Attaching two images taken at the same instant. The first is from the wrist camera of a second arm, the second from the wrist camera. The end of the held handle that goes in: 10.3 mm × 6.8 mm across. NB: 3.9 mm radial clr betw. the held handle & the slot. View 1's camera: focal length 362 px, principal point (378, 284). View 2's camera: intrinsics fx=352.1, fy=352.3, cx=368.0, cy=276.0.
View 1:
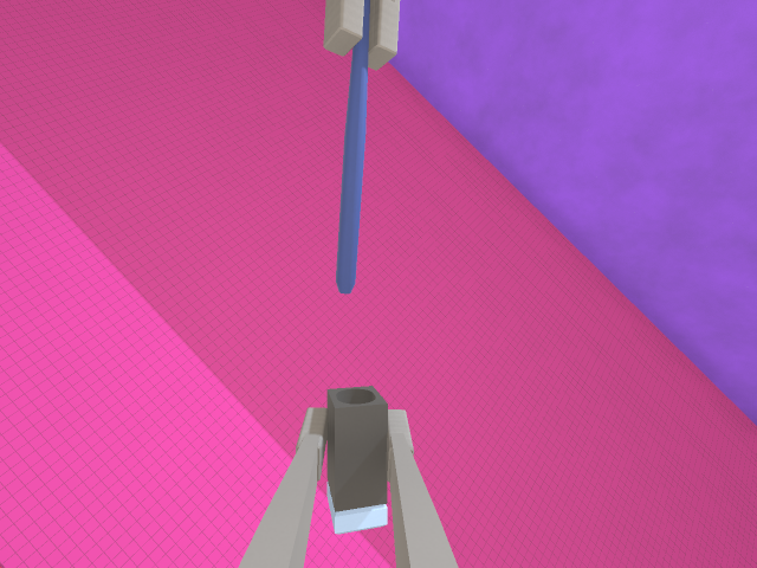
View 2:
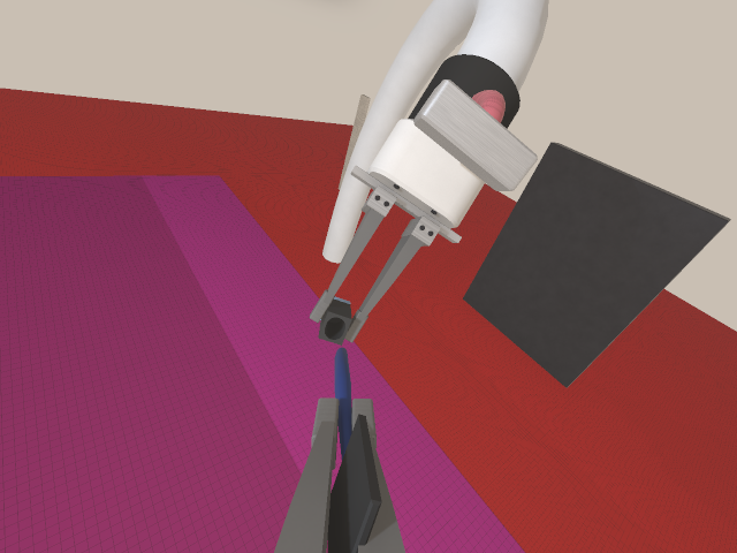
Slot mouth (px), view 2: (335, 328)
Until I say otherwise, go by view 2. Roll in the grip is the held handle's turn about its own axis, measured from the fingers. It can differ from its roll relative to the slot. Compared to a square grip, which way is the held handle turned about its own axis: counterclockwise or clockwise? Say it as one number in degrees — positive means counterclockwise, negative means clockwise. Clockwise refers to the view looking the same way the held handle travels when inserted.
-17
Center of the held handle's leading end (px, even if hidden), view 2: (340, 353)
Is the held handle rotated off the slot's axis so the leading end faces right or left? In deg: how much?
1 deg left
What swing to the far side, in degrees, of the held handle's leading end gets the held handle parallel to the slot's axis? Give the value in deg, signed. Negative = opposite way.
-9
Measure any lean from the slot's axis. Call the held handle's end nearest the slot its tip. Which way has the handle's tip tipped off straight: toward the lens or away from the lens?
Away from the lens, by 9°.
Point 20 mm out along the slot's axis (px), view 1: (355, 343)
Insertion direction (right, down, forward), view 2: [-0.08, -0.23, 0.97]
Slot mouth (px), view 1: (355, 395)
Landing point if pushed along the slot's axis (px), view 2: (340, 330)
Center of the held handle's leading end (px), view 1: (344, 292)
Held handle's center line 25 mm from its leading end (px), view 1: (349, 225)
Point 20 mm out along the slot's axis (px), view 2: (334, 339)
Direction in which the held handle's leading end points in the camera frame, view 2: [-0.10, -0.08, 0.99]
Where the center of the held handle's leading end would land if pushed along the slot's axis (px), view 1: (344, 397)
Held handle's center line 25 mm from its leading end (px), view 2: (341, 366)
